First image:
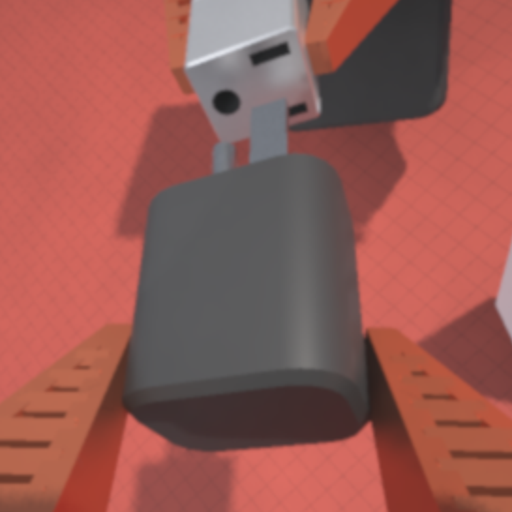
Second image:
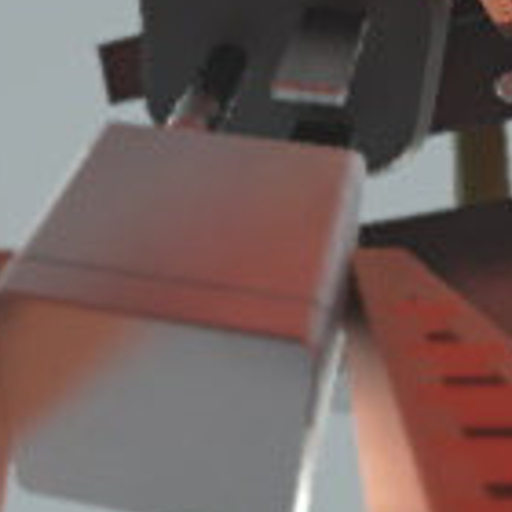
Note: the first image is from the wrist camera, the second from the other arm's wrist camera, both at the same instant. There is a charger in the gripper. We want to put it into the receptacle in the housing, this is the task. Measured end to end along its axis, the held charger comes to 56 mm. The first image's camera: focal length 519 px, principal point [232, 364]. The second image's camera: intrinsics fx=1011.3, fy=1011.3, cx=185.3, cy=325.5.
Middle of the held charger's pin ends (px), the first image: [253, 141]
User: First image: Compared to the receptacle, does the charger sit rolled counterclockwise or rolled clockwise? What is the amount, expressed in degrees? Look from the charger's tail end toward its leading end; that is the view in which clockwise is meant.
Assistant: 0 degrees
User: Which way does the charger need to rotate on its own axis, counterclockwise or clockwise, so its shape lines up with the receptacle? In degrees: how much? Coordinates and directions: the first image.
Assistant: 0 degrees
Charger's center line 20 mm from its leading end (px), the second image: [284, 63]
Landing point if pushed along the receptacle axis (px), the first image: [254, 102]
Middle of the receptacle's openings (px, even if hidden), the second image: [227, 234]
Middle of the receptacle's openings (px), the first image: [254, 93]
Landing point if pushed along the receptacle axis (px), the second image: [220, 214]
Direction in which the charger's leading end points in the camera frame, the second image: [-0.25, 0.61, -0.75]
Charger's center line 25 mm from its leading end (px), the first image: [251, 248]
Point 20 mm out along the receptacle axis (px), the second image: [271, 125]
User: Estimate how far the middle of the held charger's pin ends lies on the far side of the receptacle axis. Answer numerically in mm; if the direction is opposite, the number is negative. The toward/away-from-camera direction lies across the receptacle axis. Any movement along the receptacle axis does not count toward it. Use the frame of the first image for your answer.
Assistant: 2.0
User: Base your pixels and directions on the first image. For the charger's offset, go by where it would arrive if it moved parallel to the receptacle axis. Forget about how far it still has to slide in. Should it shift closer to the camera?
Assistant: Yes
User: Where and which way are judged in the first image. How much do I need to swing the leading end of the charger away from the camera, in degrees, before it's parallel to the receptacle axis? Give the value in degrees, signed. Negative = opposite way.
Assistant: 0
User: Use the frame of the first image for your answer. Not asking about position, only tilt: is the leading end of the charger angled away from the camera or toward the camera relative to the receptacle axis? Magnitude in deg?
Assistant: 0 degrees
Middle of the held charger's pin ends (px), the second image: [246, 152]
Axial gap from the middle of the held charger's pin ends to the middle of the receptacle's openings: 10.7 mm
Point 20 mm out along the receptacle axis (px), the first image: [253, 169]
